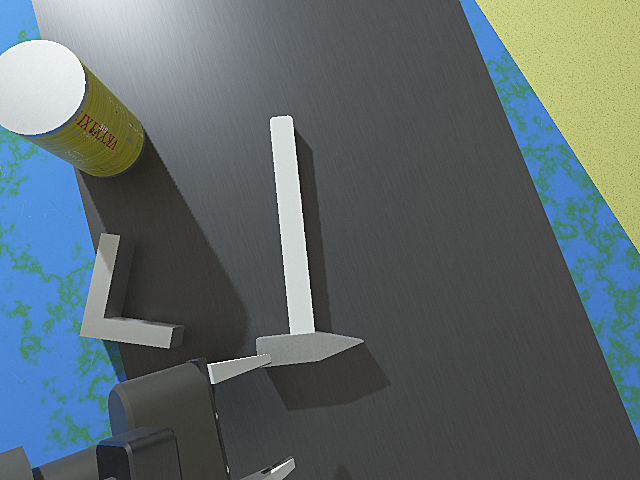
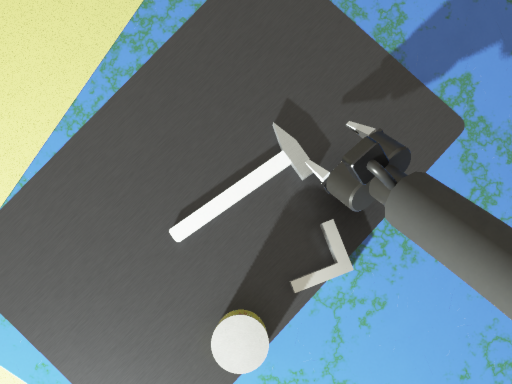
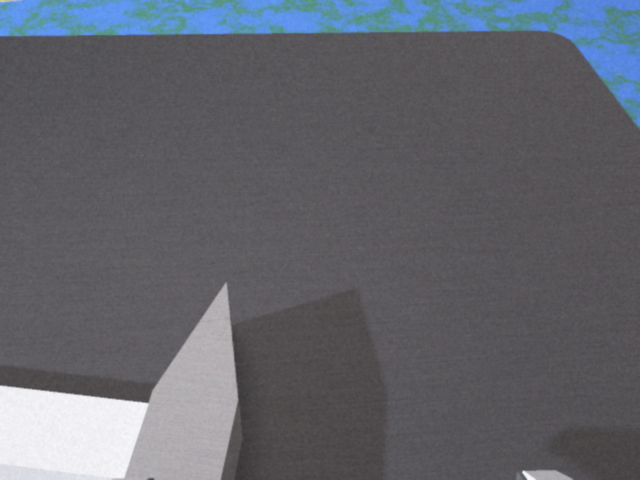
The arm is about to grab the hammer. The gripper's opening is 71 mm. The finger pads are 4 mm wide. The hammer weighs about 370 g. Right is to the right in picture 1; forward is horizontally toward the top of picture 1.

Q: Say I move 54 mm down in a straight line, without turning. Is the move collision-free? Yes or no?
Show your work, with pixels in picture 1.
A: Path of the gripper's tip: [280, 409] to [286, 394]
Height above the table: 58 mm to 3 mm
After 32 mm, a finger hits the hammer at [273, 357].
Answer: No
